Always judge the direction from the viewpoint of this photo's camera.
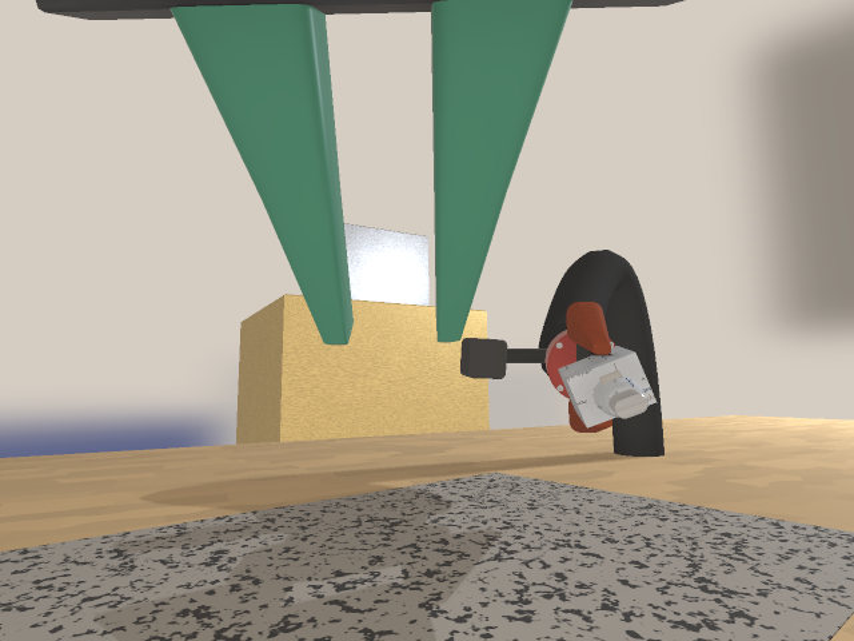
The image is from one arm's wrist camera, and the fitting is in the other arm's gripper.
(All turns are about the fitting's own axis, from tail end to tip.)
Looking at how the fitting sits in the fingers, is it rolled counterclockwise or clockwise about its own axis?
counterclockwise

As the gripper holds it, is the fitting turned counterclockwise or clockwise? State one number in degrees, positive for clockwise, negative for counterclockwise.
-21
